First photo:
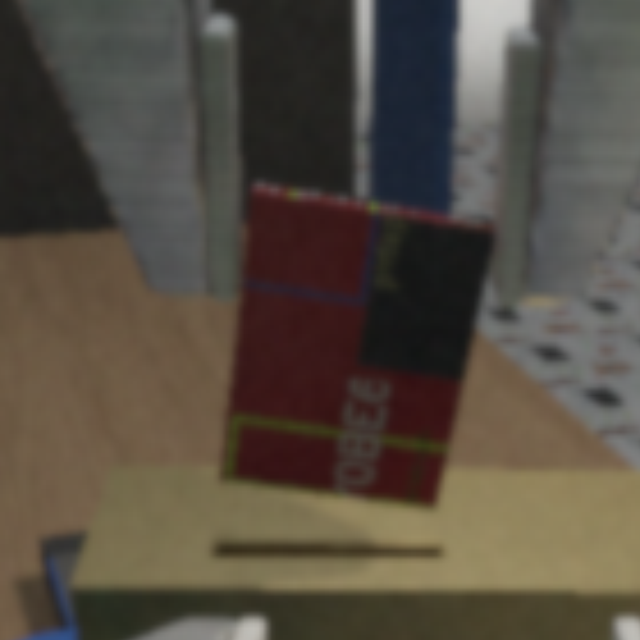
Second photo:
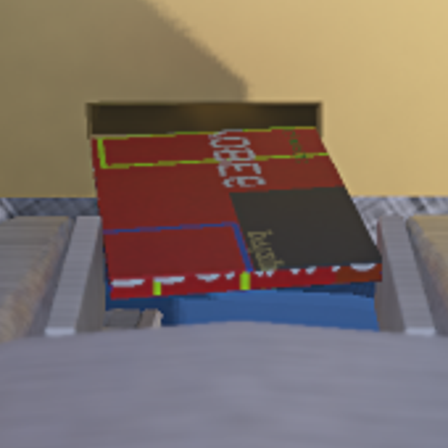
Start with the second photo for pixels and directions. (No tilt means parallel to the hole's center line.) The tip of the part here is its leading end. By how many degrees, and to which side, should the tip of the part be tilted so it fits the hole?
9° to the right

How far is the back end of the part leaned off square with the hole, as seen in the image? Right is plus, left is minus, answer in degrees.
9°

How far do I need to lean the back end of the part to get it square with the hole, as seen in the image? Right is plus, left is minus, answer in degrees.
-9°

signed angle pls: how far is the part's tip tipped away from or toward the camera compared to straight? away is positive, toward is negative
-3°

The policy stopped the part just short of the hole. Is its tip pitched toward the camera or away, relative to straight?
Its tip is pitched toward the camera.

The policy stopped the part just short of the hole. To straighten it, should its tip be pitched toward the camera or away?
Its tip should be pitched away from the camera.
